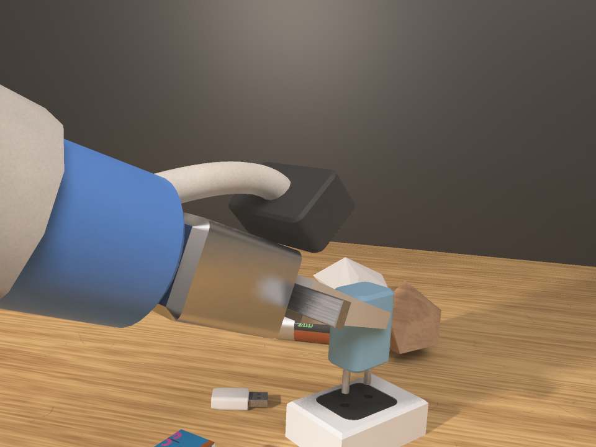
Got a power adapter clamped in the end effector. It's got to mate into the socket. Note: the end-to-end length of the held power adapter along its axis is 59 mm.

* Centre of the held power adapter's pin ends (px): (356,388)
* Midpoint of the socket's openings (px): (356,400)
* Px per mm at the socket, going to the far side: 0.8
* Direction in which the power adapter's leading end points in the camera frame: [-0.06, 0.98, 0.16]
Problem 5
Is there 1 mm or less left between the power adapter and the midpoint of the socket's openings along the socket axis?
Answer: No
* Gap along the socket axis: 7 mm
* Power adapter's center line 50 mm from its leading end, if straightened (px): (361,305)
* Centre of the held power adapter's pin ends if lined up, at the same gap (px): (357,389)
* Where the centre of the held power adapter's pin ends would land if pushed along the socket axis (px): (355,399)
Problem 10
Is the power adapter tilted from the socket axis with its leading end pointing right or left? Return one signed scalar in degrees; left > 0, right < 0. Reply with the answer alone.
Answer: 0
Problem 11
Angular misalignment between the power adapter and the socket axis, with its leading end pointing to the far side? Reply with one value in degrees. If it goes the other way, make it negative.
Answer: -1
